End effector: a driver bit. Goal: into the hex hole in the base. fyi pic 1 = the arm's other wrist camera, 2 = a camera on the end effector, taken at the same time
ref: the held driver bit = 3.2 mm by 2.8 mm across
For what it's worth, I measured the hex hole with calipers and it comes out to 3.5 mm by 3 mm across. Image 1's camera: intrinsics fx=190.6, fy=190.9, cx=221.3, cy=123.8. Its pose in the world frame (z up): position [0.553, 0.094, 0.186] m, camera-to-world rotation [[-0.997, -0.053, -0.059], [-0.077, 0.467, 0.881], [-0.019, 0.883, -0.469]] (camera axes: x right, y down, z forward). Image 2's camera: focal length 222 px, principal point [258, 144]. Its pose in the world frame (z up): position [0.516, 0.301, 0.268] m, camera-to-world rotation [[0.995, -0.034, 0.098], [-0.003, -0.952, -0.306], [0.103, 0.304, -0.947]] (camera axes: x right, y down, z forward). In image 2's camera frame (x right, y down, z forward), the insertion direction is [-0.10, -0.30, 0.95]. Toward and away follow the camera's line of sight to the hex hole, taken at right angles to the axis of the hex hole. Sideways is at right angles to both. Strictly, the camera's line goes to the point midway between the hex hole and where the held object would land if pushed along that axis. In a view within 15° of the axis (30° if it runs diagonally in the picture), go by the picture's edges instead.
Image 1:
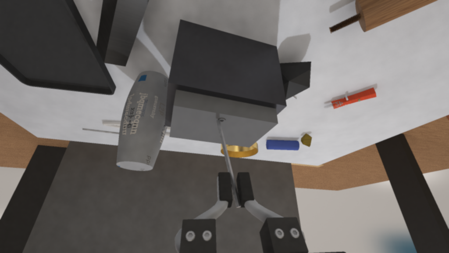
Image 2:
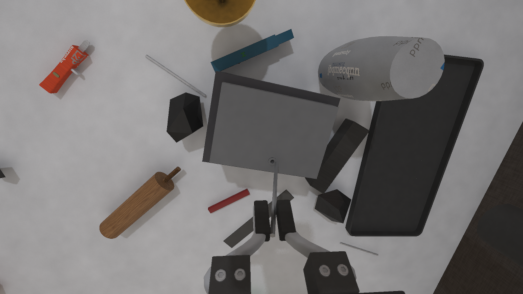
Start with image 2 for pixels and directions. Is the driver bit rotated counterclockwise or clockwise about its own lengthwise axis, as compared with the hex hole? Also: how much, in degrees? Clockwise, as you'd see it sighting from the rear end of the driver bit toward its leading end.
Can't tell exactly from this view: probably between 20.0° clockwise and 43.0° counterclockwise. A closer look or another angle would help.
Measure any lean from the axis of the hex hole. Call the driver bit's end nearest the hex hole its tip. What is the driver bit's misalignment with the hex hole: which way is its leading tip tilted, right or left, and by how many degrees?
Right, 14.7 degrees
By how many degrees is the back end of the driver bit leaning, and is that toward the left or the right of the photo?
14.7°, toward the left.
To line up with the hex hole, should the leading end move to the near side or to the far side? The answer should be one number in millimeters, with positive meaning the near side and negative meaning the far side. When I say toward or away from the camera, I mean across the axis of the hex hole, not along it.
2.2
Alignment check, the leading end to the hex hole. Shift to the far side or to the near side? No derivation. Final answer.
near side
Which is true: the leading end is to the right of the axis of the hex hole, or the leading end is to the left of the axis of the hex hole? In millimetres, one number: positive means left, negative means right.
-2.5
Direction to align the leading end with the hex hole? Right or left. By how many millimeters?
2.5 mm left
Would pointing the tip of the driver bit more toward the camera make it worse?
Yes
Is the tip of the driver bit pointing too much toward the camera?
Yes
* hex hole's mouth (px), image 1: [221, 120]
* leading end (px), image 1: [218, 120]
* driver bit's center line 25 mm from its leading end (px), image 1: [224, 145]
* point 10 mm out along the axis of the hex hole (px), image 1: [221, 131]
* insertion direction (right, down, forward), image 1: [0.02, -0.88, 0.47]
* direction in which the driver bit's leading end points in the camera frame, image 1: [-0.19, -0.78, 0.60]
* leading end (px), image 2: [276, 162]
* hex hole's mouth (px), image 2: [272, 161]
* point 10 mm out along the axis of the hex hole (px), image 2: [274, 166]
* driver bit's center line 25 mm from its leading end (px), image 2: [275, 182]
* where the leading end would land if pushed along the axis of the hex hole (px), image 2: [276, 162]
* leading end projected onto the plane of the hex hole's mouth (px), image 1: [218, 120]
